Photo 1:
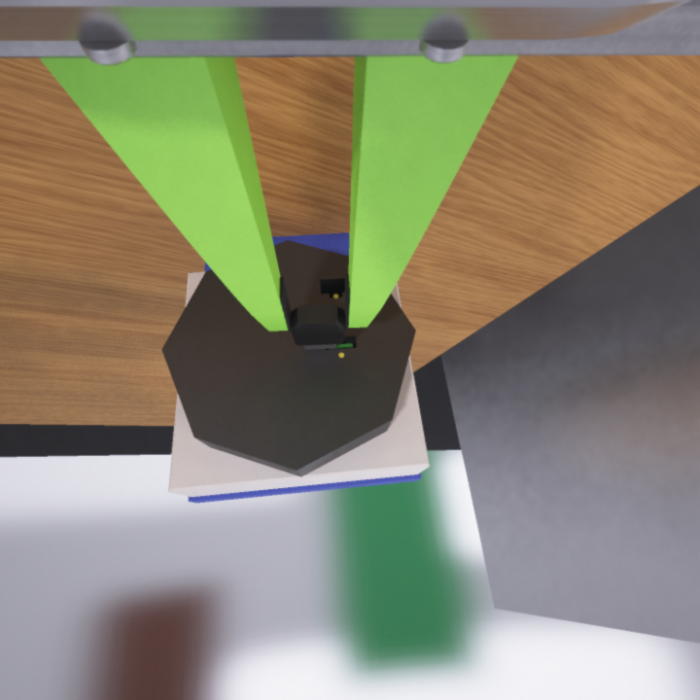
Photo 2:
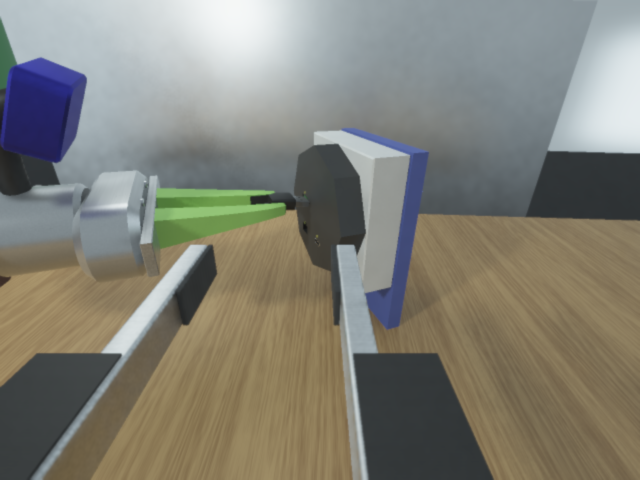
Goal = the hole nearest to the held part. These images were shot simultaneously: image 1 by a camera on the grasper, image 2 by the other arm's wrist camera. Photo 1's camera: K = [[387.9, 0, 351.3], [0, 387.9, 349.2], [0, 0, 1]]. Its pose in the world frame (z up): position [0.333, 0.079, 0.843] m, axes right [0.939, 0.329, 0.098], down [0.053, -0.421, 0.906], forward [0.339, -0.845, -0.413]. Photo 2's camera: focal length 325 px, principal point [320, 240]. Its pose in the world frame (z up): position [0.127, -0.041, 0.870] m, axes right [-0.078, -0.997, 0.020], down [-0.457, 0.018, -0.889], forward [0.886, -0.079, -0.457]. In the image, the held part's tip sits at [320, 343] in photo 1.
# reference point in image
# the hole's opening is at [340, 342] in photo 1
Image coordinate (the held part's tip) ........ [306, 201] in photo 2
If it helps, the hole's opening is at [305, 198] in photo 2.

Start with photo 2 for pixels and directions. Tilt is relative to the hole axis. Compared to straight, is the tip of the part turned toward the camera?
No
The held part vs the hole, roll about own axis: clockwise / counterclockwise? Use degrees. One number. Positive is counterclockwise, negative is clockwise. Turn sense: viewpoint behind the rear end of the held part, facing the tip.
-2
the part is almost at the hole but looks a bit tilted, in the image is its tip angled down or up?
its tip is angled down.
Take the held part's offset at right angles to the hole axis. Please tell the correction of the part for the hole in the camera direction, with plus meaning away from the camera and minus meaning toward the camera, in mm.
+7.4 mm
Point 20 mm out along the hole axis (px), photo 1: [340, 317]
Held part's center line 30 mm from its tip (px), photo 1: [317, 314]
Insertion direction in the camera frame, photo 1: [-0.03, 0.42, 0.91]
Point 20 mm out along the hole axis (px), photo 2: [281, 201]
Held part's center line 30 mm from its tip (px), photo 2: [270, 200]
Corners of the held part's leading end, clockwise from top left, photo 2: [304, 196], [309, 201], [308, 207], [303, 201]
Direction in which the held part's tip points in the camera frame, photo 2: [0.92, -0.03, 0.40]
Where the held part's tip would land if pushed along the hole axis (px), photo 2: [308, 201]
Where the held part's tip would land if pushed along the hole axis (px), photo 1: [320, 345]
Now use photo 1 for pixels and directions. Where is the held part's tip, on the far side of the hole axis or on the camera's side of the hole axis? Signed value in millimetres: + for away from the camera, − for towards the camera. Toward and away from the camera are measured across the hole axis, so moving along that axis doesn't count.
-0.6
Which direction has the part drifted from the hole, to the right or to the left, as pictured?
It has drifted to the left.
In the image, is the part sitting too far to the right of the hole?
No
